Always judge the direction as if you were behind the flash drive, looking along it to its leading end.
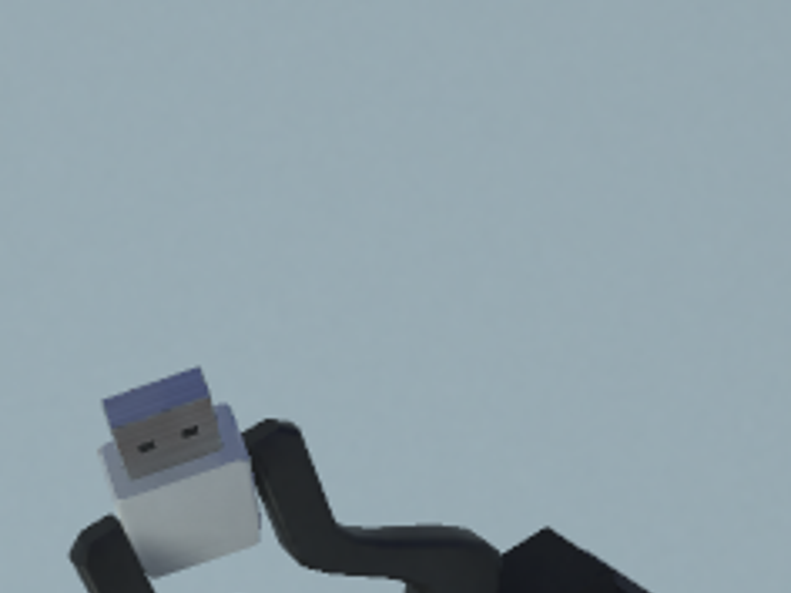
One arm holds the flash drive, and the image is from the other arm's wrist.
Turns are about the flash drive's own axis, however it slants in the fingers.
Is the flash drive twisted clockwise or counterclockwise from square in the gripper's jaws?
Counterclockwise
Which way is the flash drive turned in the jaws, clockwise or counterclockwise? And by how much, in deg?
15 deg counterclockwise
